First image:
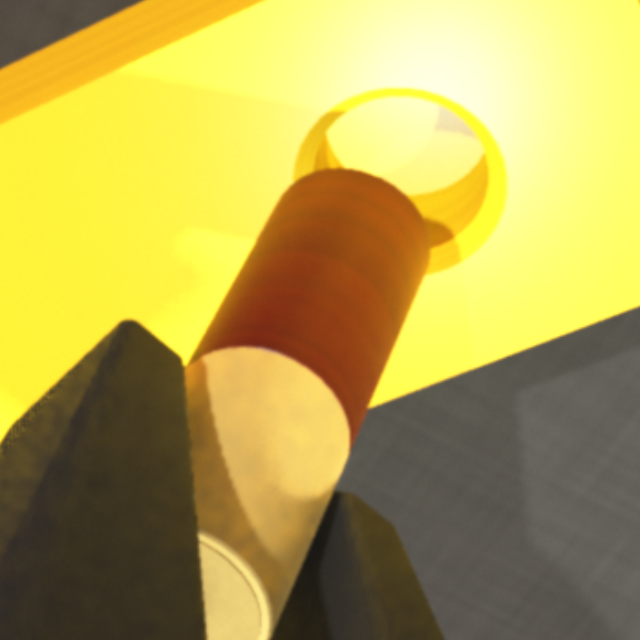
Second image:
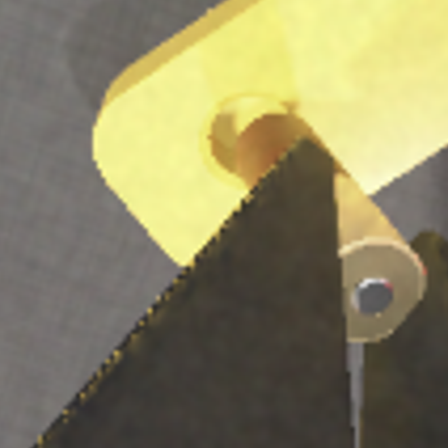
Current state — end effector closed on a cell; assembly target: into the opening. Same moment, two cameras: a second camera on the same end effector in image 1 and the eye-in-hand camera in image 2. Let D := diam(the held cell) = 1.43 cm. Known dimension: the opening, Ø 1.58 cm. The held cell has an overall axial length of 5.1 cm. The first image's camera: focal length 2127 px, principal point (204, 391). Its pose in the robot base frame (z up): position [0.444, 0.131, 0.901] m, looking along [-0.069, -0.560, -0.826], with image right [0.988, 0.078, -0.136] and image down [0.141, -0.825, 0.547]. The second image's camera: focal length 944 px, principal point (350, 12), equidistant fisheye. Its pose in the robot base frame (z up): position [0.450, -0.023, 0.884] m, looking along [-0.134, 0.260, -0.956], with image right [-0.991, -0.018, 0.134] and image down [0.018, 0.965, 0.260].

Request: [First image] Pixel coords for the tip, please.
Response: (351, 238)

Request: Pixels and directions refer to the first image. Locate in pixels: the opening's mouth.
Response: (399, 185)

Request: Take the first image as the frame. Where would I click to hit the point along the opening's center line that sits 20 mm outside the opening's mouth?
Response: (384, 300)

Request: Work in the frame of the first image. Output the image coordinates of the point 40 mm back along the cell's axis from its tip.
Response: (213, 516)

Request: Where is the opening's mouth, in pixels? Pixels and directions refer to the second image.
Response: (253, 142)

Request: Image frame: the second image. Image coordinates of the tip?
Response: (275, 151)

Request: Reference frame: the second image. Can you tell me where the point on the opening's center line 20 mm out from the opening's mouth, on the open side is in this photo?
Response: (258, 192)

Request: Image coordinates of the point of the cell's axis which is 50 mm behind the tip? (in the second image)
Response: (370, 293)

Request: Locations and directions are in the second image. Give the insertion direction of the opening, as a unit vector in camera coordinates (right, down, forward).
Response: [-0.13, -0.26, 0.96]

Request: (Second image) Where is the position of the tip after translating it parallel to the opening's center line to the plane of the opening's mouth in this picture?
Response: (273, 133)

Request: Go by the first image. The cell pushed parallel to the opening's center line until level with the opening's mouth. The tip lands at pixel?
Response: (358, 195)

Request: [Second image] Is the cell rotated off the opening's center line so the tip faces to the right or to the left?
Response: left

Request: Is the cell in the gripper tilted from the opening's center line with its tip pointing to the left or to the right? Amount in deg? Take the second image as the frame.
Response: left, 10°

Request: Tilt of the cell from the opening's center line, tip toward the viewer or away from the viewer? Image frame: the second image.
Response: away

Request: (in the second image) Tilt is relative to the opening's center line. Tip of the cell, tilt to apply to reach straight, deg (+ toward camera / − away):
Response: 2°

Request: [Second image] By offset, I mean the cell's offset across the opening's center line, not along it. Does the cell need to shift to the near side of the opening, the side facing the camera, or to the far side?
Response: far

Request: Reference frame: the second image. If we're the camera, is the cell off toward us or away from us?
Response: toward us
